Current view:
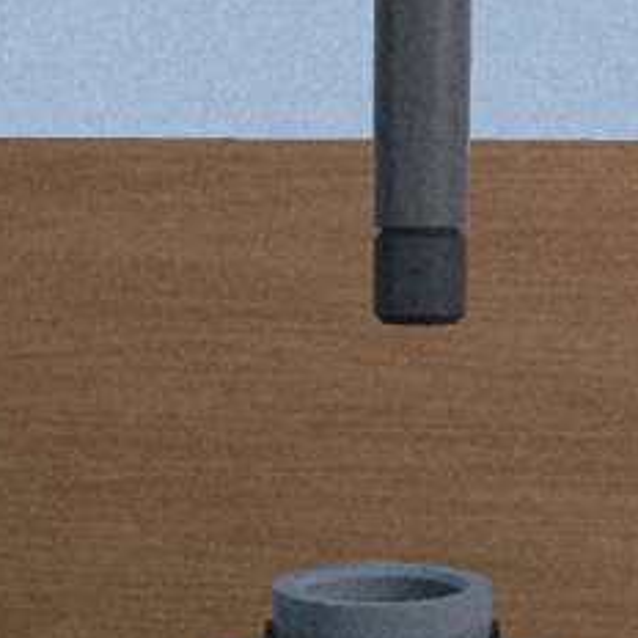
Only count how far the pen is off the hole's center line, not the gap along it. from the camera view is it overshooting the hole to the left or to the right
to the right
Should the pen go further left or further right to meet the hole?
left
